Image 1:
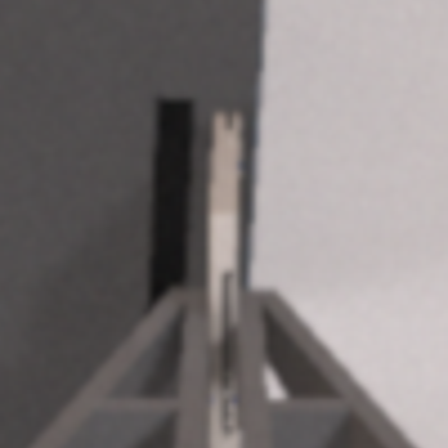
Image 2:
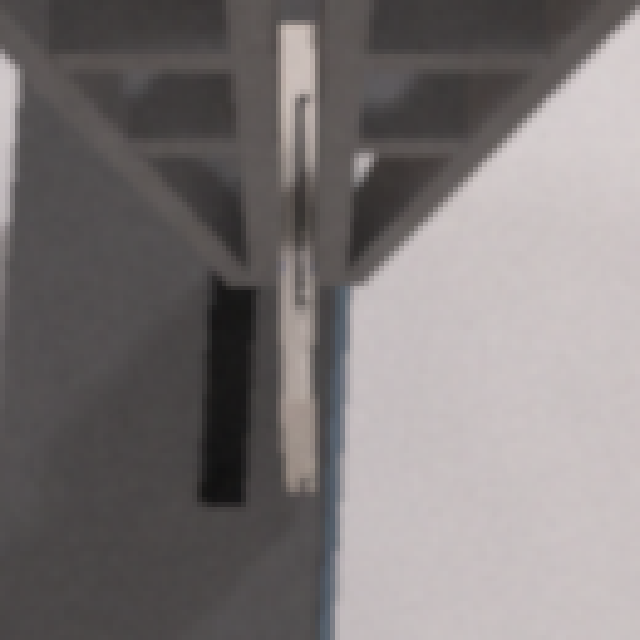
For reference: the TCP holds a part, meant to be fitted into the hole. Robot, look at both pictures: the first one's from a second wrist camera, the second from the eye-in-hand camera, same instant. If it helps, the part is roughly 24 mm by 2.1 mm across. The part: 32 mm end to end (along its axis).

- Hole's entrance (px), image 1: (169, 226)
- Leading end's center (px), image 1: (227, 236)
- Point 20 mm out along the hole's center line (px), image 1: (162, 305)
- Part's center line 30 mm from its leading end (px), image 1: (223, 349)
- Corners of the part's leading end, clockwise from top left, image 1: (216, 113), (238, 113), (238, 354), (216, 354)
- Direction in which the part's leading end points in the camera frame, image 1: [0.01, -0.23, 0.97]
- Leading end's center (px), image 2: (301, 339)
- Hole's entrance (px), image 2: (230, 342)
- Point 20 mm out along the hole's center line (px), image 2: (220, 282)
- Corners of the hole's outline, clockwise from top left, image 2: (214, 179), (263, 181), (245, 507), (196, 505)
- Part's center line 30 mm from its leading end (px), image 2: (297, 219)
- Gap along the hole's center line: 2.2 mm
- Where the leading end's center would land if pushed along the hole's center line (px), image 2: (301, 344)
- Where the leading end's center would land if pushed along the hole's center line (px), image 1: (227, 228)

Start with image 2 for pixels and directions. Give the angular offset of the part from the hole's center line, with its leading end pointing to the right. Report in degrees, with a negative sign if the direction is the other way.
+1

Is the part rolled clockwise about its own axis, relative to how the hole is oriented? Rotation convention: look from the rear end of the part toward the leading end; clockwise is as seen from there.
No

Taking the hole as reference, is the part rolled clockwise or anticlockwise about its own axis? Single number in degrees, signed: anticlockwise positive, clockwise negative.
+3

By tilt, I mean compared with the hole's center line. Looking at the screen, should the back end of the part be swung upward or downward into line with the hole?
downward

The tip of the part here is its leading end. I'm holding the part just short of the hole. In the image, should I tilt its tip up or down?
Up
